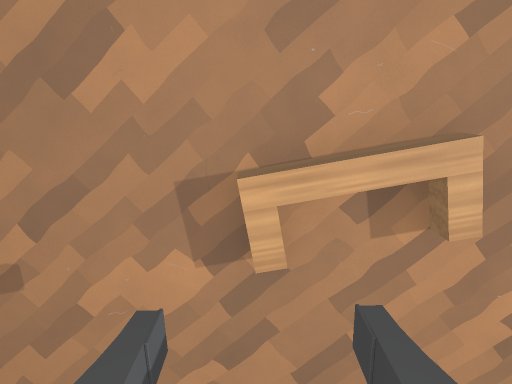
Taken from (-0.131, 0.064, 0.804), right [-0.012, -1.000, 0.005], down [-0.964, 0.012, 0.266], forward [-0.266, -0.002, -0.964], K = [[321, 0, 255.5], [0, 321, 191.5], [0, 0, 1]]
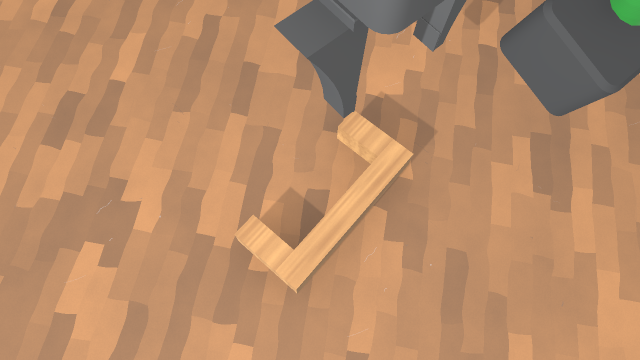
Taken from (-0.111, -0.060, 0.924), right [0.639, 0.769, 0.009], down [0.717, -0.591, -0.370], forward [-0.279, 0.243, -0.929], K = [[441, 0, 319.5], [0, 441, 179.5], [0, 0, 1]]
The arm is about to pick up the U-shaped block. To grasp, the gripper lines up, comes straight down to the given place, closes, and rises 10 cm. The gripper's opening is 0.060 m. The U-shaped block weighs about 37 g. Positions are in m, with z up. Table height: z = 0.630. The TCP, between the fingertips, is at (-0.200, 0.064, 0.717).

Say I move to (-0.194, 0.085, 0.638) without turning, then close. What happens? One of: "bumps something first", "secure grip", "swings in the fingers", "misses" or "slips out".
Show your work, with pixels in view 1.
Open fingertips: (164, 223) and (273, 221)
Their height above the table: 0.008 m
Way in: a finger hits the U-shaped block at (276, 242).
Answer: bumps something first
